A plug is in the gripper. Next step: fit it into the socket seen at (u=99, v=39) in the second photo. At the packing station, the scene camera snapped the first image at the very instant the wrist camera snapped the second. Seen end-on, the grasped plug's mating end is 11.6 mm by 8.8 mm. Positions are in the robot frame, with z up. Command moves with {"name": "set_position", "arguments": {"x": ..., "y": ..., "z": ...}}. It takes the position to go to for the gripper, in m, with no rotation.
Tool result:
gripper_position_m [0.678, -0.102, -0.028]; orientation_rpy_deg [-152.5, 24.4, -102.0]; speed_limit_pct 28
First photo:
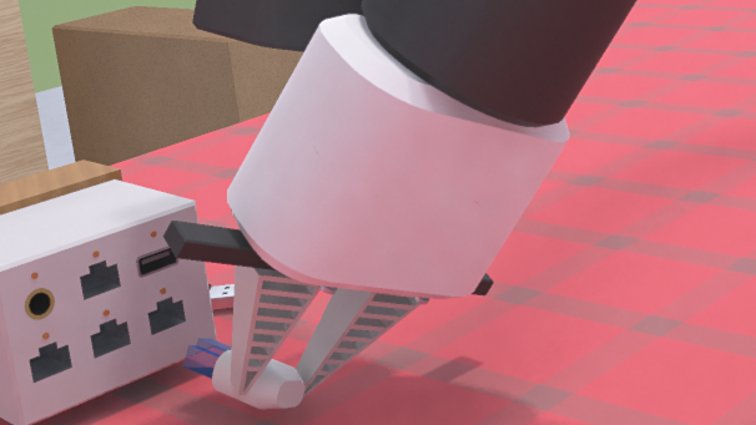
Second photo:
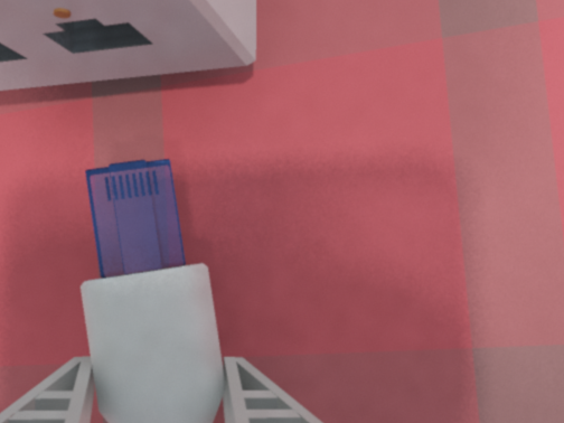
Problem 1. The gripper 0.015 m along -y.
{"name": "set_position", "arguments": {"x": 0.678, "y": -0.117, "z": -0.028}}
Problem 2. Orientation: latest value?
[-152.5, 24.4, -102.0]
